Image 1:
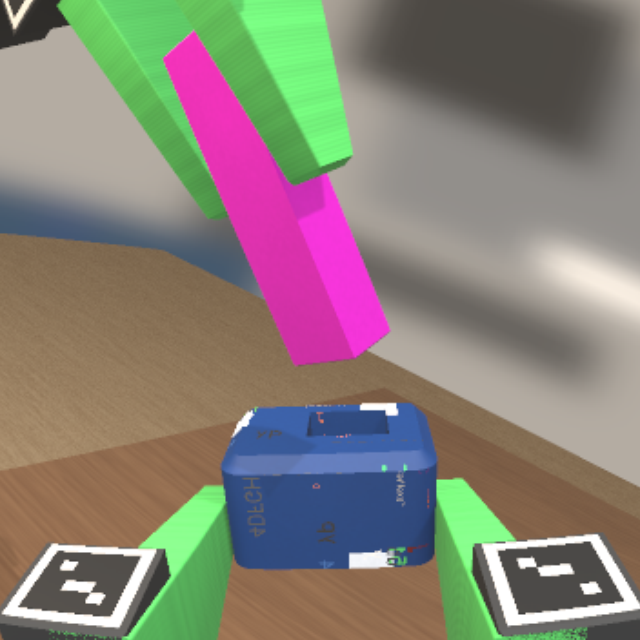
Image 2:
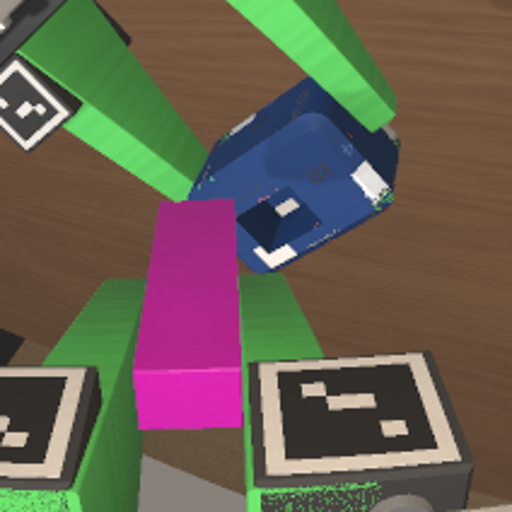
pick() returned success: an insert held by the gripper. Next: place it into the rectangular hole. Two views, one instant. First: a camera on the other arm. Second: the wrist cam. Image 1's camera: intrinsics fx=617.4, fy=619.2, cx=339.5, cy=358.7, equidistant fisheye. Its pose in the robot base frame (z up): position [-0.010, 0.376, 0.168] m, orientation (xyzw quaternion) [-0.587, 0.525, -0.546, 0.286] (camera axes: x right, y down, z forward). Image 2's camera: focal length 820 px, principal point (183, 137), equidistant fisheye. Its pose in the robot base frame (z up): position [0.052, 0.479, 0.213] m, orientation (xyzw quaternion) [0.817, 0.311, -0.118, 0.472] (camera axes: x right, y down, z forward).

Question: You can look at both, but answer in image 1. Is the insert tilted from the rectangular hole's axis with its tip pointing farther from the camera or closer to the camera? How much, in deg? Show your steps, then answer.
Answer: If it were straight, the insert would be seen about 73° from end-on
It's seen about 75° from end-on
Its rear end leans 75 - 73 = 2° farther from the camera, so its tip points closer to the camera
Final answer: 2° closer
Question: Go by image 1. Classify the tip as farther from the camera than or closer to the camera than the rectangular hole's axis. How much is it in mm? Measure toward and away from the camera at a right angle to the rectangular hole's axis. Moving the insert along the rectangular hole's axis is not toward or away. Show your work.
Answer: Image 1: tip at (342, 349), rectangular hole at (347, 422)
Image 2: tip at (198, 223), rectangular hole at (278, 221)
Let g be the gap along the axis, d the offset away from image 1's camera, and s the offset to the right in image 1
s ≈ -0.4 mm
In image 1 it looks 10.9 mm out along the axis: 0.91 g + 0.41 d = 10.9
In image 2 it looks -13.0 mm across the axis (right is positive): 0.85 d - 0.53 s = -13.0
Solving: g = 19.0 mm, d = -15.5 mm
Final answer: 15.5 mm closer
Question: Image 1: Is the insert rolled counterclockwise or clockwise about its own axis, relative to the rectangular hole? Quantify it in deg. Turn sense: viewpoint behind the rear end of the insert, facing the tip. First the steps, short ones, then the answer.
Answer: Across its tip, its midline runs from (323, 363) to (359, 336)
Matched to the rectangular hole, that would run from (341, 358) to (342, 341)
So it's rolled about 39° clockwise
Final answer: 39° clockwise
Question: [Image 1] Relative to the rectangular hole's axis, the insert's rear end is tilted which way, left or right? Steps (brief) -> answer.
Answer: Tip at (342, 349)
30 mm back along its center line: (263, 162)
If it were straight, that would be at (332, 145)
The difference has a component of 71.0 px left
At about 7.06 px/mm, that's 71.0 / 7.06 = 10.1 mm
Its rear end leans asin(10.1 / 30) = 20° that way, so its tip points right
Final answer: left
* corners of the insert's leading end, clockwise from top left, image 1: (294, 366), (331, 341), (391, 331), (355, 359)
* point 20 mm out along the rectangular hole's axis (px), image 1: (343, 316)
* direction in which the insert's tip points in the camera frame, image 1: [0.38, 0.89, 0.27]
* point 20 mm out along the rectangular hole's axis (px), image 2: (255, 286)
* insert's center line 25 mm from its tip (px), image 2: (194, 294)
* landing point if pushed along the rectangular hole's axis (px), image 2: (226, 165)
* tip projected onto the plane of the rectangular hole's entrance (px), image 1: (347, 462)
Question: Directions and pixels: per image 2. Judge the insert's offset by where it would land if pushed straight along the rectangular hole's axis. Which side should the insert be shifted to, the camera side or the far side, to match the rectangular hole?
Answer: The far side, 7.7 mm.
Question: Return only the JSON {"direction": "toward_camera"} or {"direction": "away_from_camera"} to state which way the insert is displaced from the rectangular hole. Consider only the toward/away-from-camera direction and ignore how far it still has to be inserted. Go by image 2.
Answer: {"direction": "toward_camera"}
